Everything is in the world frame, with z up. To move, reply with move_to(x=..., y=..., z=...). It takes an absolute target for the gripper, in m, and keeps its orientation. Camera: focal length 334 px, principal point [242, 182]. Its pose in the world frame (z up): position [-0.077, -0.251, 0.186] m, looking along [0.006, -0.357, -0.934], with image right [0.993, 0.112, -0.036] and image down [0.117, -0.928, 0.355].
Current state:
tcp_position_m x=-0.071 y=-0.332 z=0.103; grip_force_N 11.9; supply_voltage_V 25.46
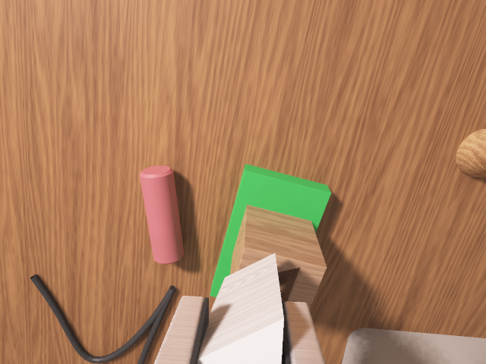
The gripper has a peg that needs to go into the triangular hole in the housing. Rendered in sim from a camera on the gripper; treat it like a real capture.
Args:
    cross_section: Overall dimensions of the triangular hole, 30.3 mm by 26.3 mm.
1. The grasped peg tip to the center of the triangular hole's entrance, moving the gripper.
move_to(x=-0.060, y=-0.345, z=0.090)
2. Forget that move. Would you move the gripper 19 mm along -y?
move_to(x=-0.071, y=-0.351, z=0.103)
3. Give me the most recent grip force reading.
11.9 N
